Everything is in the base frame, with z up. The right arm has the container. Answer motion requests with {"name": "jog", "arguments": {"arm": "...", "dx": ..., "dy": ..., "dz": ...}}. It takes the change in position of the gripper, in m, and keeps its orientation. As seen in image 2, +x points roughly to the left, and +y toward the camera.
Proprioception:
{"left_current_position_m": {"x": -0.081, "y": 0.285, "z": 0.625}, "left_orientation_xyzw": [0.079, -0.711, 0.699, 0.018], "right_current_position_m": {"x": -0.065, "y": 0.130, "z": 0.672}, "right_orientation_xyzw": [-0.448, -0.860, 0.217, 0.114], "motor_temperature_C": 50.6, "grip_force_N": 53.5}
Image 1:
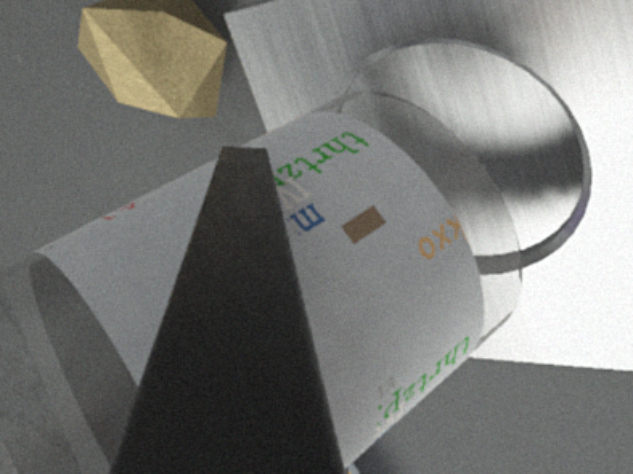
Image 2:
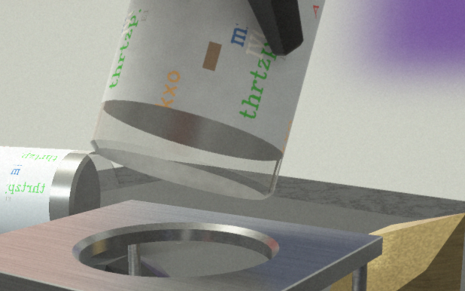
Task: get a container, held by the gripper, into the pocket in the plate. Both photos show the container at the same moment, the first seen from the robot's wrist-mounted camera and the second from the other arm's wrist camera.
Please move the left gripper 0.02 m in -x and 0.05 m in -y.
{"name": "jog", "arguments": {"arm": "left", "dx": -0.020, "dy": -0.050, "dz": 0.000}}

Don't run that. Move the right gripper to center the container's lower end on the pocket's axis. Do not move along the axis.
{"name": "jog", "arguments": {"arm": "right", "dx": 0.001, "dy": 0.002, "dz": 0.000}}
